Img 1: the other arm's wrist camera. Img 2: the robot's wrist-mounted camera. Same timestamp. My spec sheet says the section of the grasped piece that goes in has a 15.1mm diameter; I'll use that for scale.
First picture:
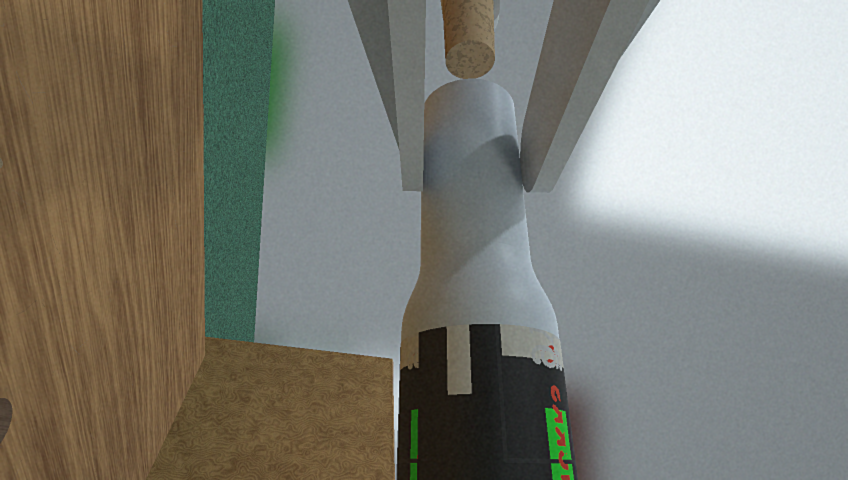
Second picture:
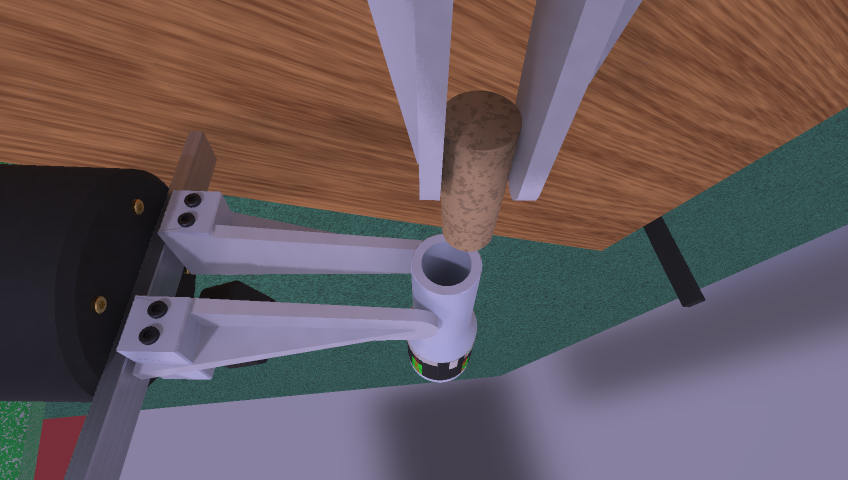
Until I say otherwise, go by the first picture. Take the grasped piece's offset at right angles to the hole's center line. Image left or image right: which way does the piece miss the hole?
Image right
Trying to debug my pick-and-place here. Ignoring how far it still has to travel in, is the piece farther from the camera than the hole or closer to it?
Farther
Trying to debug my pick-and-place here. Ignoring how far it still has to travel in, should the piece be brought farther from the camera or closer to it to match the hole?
Closer
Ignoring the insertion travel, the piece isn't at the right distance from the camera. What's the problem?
It's too far from the camera.
